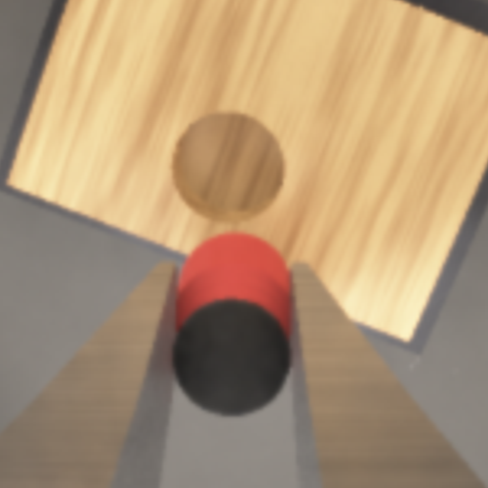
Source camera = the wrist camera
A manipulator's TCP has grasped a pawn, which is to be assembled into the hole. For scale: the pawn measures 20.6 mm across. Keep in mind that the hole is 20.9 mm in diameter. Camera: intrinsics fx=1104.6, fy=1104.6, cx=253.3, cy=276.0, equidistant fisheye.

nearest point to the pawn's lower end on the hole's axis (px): [225, 171]
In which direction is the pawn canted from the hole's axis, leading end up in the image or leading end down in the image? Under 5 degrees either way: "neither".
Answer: neither
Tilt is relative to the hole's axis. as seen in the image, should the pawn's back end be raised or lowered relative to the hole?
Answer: it should be raised.
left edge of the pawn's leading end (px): [182, 285]
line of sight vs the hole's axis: 12 degrees
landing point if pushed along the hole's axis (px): [237, 279]
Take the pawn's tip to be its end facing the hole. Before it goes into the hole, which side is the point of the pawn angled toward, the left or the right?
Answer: It's angled toward the left.
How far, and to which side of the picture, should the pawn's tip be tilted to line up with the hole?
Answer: 5° to the right
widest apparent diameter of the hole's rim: 114 px
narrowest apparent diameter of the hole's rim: 110 px
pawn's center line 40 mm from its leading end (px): [230, 370]
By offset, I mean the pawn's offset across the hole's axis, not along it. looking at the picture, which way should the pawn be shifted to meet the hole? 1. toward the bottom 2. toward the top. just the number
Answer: 2
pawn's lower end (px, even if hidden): [235, 285]
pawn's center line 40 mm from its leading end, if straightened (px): [207, 361]
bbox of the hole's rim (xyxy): [171, 111, 284, 223]
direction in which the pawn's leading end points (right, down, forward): [0.00, -0.31, 0.95]
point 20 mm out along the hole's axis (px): [214, 190]
